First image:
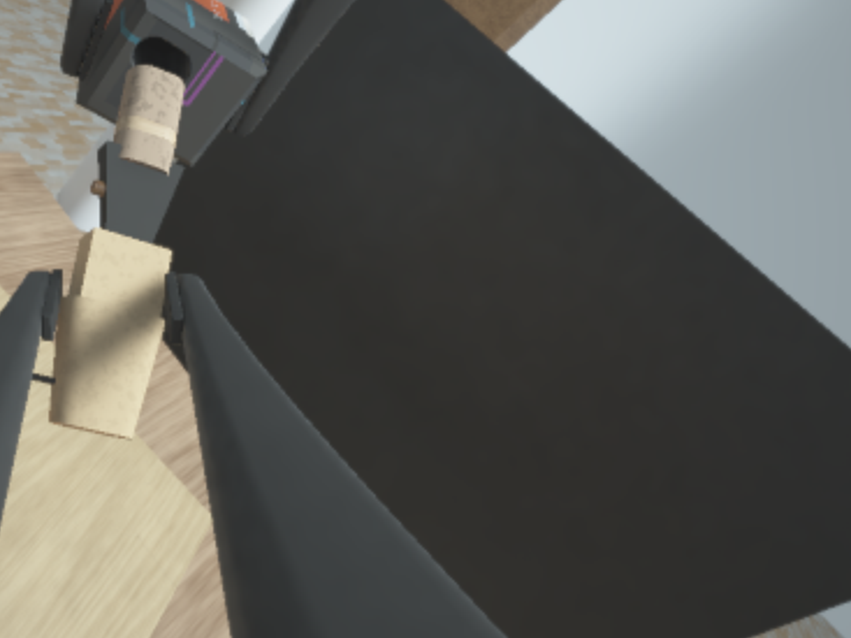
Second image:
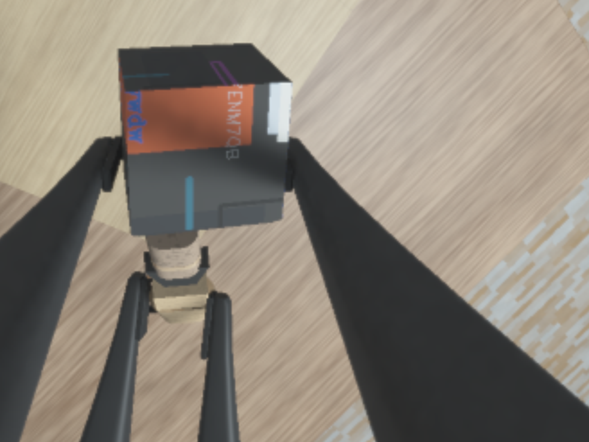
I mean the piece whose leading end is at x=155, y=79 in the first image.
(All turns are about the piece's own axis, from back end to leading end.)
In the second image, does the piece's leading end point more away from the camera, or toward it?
toward
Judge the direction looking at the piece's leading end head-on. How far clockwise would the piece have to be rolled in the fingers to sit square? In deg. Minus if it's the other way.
21
